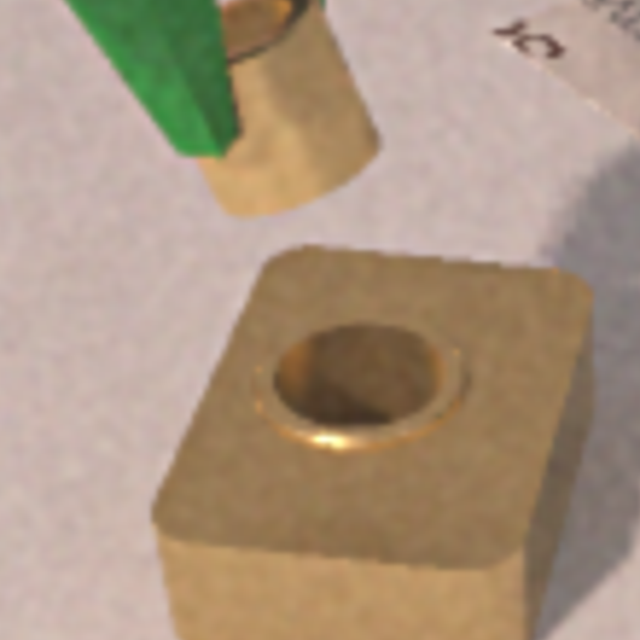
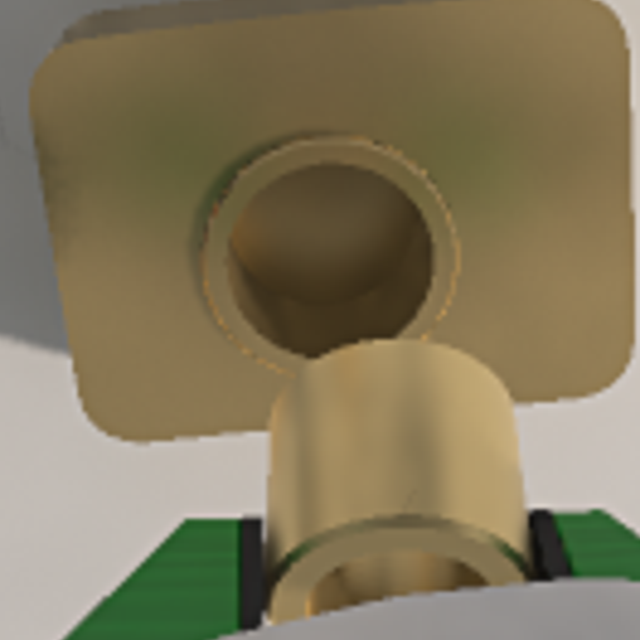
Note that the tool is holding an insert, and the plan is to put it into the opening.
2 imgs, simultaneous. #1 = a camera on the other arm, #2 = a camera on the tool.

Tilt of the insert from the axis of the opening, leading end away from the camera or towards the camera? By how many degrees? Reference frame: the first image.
towards, 11°

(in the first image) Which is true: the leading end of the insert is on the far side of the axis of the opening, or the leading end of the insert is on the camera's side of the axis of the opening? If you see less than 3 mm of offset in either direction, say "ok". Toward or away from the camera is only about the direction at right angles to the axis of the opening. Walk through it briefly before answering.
The first image: leading end at [299, 170], opening at [360, 374]
The second image: leading end at [392, 429], opening at [330, 263]
Let g be the gap along the axis, d the offset away from the first image's camera, and s the offset to the right in the first image
s ≈ -4.5 mm
In the first image it looks 24.9 mm out along the axis: 0.79 g + 0.62 d + 0.01 s = 24.9
In the second image it looks 2.9 mm across the axis (right is positive): -0.97 d - 0.24 s = 2.9
Solving: g = 33.0 mm, d = -1.9 mm
Answer: ok

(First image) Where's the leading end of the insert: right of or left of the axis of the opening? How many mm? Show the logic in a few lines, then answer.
Leading end at [299, 170], opening at [360, 374]
Gap along the axis ≈ 33.0 mm
Pushed straight in, it lands at [326, 386]
Its miss has a component of 35.3 px left
Scale that way ≈ 7.9 px/mm
Offset = 35.3 / 7.9 = 4.5 mm
Answer: left, 4.5 mm

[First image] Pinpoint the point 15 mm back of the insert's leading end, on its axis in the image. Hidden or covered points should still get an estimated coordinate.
[246, 58]

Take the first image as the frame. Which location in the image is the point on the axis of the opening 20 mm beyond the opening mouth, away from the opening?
[346, 247]

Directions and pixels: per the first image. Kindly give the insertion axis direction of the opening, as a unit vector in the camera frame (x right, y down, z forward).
[-0.06, 0.73, 0.68]

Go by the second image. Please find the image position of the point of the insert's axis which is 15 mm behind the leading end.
[399, 569]

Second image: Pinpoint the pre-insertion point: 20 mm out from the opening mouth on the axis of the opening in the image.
[342, 335]

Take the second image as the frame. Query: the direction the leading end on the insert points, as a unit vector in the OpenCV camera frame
[0.04, -0.72, 0.69]

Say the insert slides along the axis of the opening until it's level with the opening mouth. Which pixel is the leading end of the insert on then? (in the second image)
[363, 293]
